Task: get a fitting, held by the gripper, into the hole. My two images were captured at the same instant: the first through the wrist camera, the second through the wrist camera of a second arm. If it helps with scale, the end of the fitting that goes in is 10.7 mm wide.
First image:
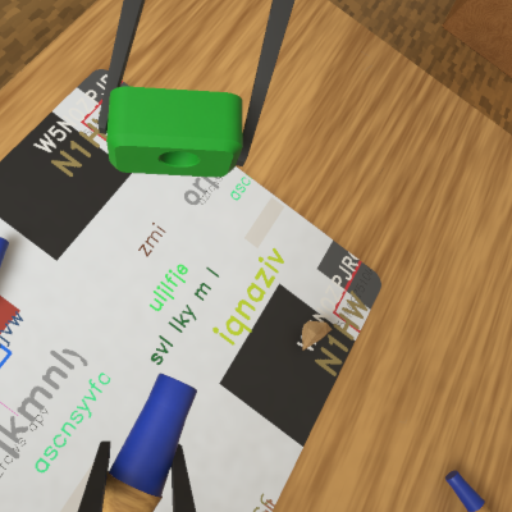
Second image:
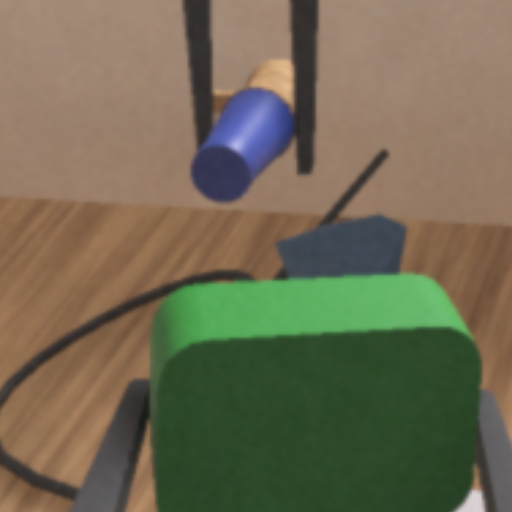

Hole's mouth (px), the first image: [179, 159]
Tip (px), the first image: [178, 381]
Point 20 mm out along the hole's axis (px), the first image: [176, 229]
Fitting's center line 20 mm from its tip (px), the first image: [145, 459]
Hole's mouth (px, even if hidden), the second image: [286, 346]
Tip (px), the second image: [220, 174]
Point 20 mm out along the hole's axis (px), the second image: [264, 276]
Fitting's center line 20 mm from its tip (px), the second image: [249, 135]
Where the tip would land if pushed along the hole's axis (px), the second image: [269, 347]
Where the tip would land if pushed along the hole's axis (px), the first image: [186, 159]
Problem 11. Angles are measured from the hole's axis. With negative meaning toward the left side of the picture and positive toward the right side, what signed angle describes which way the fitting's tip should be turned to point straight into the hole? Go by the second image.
+21°
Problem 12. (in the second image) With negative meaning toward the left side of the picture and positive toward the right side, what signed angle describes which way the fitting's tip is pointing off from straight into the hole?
-21°
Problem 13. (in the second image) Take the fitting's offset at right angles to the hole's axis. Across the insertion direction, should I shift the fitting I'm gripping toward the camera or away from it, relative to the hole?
I should shift it away from the camera.
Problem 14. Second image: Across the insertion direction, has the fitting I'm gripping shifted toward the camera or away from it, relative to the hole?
It has shifted toward the camera.
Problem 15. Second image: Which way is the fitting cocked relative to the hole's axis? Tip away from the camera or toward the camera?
Toward
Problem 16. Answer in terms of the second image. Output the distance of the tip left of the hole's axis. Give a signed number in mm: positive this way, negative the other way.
2.0
